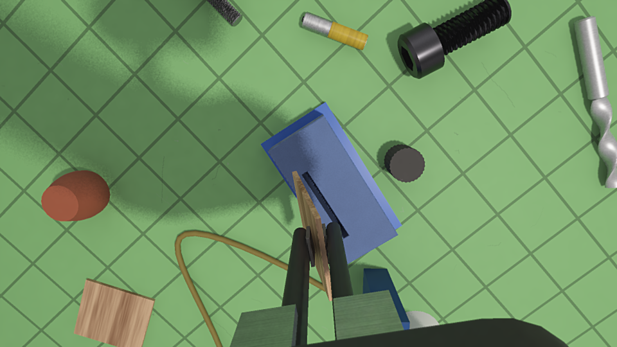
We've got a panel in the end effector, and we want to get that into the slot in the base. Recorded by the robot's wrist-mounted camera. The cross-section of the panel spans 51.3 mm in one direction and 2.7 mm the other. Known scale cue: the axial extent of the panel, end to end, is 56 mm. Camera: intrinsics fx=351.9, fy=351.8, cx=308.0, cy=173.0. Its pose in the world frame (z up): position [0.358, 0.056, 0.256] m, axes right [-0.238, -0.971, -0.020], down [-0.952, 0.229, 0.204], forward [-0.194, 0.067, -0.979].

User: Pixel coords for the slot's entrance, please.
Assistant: (325, 205)

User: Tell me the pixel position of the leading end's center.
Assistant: (301, 207)

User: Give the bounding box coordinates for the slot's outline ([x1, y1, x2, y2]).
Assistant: [301, 171, 349, 238]

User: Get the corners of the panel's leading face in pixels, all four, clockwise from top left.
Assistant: (291, 171), (296, 170), (309, 239), (305, 240)

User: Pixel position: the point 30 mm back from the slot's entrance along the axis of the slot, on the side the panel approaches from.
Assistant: (327, 220)

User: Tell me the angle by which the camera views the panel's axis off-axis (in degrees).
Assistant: 31

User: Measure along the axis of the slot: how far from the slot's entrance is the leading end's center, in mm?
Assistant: 14.8 mm

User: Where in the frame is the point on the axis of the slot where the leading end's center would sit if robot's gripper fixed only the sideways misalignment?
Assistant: (326, 212)

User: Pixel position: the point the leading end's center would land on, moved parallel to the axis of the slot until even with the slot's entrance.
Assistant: (301, 200)

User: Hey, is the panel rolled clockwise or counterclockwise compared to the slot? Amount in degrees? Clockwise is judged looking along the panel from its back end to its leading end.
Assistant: 22° clockwise

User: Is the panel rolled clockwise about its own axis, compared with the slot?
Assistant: yes

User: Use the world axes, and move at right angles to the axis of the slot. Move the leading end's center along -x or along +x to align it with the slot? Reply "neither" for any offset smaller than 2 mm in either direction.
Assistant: -x

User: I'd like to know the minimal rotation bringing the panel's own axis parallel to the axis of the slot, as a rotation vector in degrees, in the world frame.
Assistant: [-11, 15, 0]

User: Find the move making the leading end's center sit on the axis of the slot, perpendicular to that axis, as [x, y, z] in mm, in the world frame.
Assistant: [-7.0, -14.8, 0.0]

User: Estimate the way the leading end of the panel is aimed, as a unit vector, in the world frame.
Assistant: [0.25, 0.19, -0.95]

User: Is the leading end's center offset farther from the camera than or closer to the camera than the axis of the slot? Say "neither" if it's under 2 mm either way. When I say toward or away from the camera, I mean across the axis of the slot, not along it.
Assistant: closer

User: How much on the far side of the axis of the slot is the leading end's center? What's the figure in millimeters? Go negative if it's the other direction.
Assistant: -3.1

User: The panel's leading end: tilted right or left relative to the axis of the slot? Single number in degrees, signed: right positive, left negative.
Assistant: -15

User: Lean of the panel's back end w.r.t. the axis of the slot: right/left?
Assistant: right

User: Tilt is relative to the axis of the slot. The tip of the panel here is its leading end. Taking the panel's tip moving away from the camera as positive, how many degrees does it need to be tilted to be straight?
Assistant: 12°

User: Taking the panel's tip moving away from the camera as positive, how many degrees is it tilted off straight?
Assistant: -12°

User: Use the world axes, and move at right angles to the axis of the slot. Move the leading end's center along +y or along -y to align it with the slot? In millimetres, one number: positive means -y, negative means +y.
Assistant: 14.8

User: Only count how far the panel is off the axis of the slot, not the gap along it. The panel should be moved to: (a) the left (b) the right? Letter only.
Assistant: b

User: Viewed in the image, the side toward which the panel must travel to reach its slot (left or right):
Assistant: Right
